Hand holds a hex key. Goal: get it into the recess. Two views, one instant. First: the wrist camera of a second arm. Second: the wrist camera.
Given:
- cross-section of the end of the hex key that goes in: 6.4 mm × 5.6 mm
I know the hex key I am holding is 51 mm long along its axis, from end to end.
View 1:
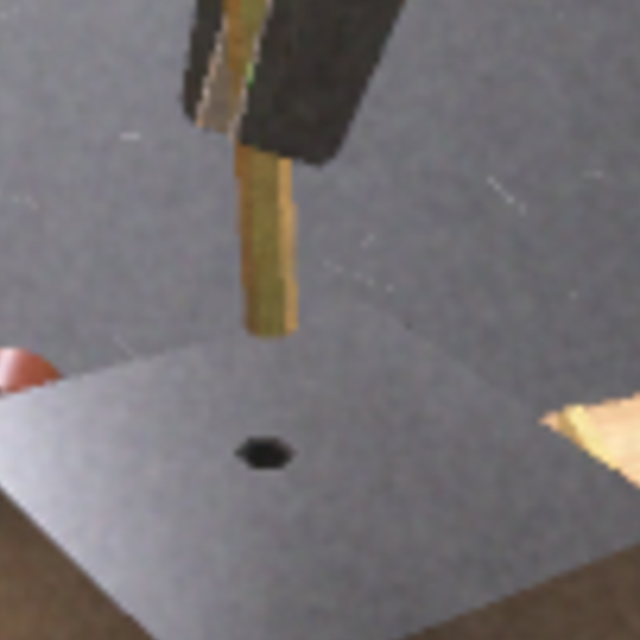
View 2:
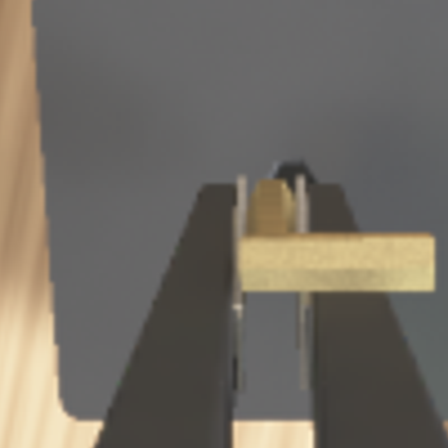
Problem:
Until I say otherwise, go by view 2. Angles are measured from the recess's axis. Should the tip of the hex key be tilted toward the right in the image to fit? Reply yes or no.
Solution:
yes

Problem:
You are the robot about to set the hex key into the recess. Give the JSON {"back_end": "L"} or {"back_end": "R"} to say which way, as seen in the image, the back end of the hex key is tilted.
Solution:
{"back_end": "R"}

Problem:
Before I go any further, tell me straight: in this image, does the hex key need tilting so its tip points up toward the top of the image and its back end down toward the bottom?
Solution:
Yes

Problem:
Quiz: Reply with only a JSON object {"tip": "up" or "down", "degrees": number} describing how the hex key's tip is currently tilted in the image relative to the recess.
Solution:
{"tip": "down", "degrees": 2}
